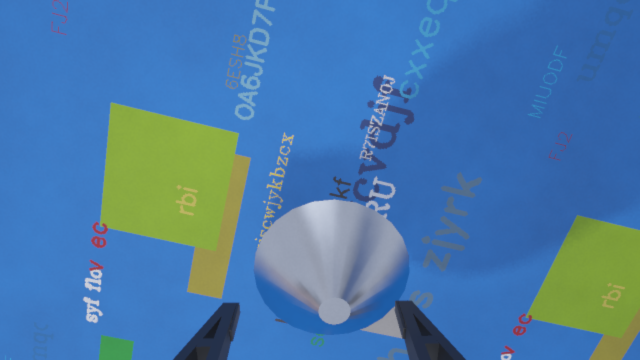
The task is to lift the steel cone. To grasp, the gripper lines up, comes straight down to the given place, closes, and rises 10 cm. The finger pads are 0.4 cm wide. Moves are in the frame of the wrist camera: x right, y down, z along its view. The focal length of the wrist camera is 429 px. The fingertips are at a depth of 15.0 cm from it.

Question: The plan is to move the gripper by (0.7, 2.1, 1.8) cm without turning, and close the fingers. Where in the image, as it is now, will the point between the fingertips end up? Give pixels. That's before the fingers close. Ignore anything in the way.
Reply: (336, 345)

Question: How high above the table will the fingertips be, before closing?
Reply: 1.3 cm

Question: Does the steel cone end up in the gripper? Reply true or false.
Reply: false
